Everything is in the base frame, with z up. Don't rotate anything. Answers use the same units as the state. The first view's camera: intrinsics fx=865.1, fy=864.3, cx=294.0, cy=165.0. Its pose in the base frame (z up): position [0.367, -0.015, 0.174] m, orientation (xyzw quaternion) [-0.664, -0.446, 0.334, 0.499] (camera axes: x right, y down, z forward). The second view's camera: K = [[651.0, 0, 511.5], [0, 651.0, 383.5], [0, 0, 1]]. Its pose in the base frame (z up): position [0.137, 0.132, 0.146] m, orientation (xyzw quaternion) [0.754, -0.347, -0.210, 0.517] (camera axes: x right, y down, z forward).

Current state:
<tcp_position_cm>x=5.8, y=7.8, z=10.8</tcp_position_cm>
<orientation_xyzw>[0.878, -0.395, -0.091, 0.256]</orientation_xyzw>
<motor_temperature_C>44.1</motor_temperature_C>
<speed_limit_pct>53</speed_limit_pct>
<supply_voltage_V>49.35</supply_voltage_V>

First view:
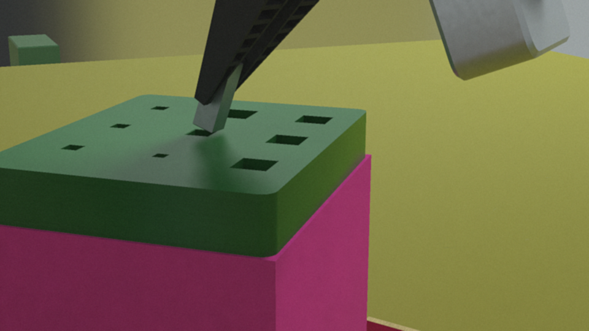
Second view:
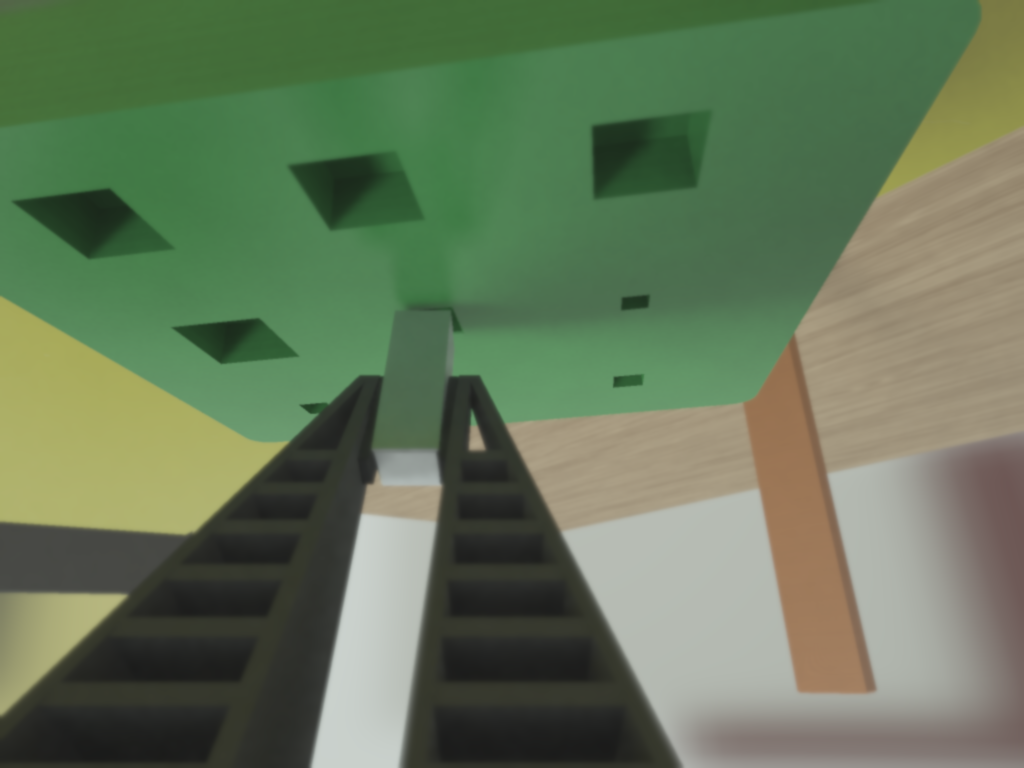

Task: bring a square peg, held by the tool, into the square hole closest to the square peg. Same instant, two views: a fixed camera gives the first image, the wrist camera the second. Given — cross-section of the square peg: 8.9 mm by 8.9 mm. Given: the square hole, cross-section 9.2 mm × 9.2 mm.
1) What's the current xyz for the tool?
x=5.8, y=7.8, z=10.8
